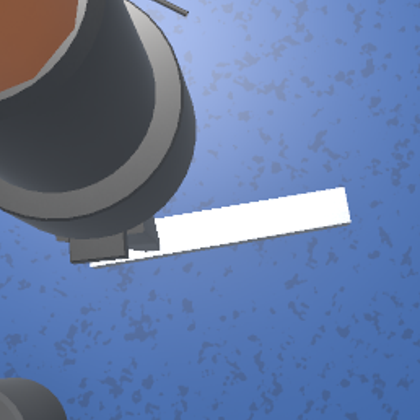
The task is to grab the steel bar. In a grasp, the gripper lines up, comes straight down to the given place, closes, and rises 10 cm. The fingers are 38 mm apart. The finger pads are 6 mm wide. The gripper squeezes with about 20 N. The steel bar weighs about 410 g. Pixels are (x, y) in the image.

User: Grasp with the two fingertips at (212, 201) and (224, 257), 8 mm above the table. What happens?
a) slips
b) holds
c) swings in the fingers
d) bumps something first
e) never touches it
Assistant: b
